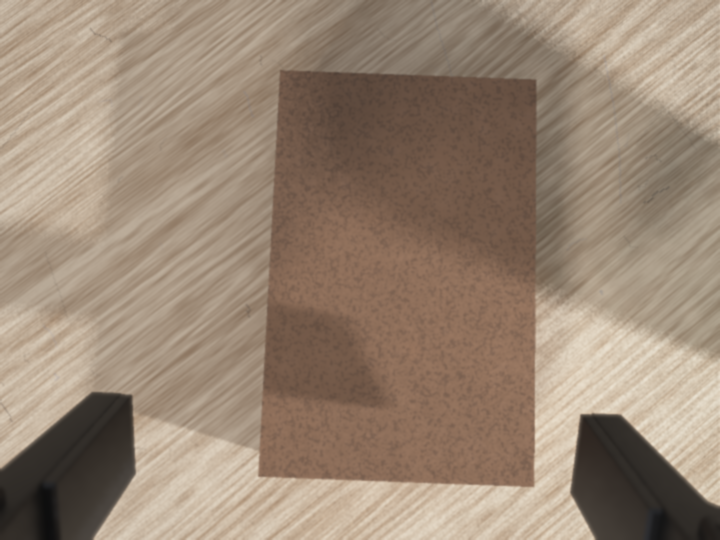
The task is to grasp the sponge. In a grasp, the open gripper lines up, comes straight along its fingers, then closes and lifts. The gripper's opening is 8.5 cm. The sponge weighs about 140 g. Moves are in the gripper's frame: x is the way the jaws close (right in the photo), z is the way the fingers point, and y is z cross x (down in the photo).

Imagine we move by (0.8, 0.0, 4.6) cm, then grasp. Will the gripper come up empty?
No

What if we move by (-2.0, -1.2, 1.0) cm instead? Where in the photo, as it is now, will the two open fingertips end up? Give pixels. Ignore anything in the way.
(52, 353) and (468, 371)
